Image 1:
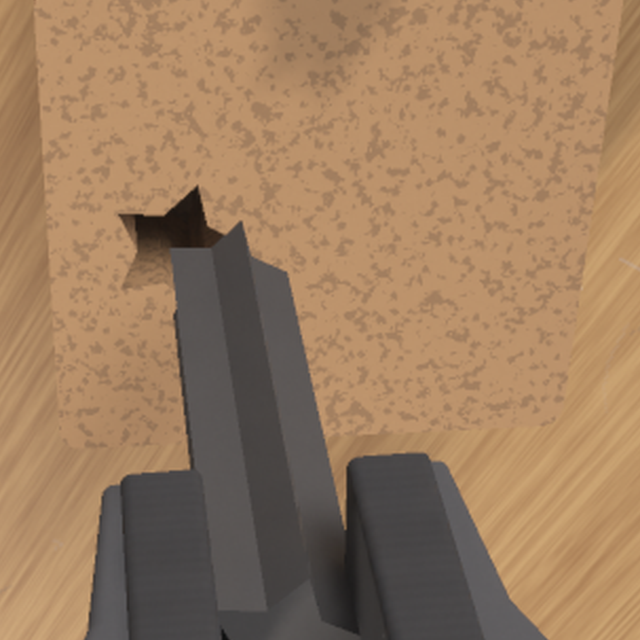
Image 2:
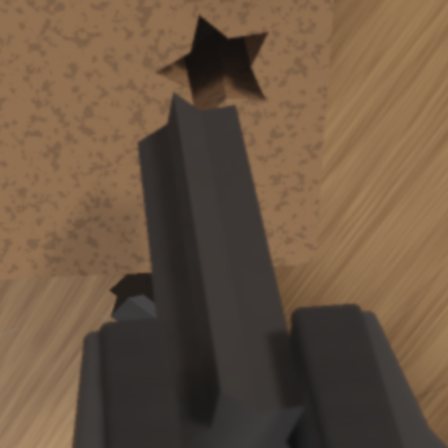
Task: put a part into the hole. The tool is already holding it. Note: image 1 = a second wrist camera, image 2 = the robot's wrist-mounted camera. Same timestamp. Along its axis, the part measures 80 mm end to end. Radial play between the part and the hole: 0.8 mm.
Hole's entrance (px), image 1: x=176, y=249
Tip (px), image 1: x=223, y=277
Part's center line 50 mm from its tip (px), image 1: x=255, y=479
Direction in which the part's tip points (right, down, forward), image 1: [0.01, -0.63, 0.78]
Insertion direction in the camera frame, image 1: [0.01, -0.63, 0.78]
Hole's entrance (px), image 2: x=217, y=69
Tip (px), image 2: x=191, y=137
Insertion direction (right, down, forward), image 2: [0.01, -0.63, 0.78]
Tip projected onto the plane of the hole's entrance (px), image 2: x=183, y=92
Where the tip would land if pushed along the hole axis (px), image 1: x=214, y=222
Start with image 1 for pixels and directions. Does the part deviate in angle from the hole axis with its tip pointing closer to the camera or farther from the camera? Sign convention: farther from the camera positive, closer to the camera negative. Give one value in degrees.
0
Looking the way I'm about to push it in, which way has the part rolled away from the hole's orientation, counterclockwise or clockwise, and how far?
Counterclockwise, 2°.
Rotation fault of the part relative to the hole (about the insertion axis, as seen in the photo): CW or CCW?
CCW
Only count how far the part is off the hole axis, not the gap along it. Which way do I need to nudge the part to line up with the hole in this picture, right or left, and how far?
Left, 6.0 mm
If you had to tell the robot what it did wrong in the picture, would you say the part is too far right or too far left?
I'd say it's too far right.
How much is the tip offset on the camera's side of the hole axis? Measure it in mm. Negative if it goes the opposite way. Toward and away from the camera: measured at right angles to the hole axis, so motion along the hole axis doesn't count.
3.1
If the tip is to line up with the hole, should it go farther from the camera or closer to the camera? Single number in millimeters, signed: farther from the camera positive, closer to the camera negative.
3.1
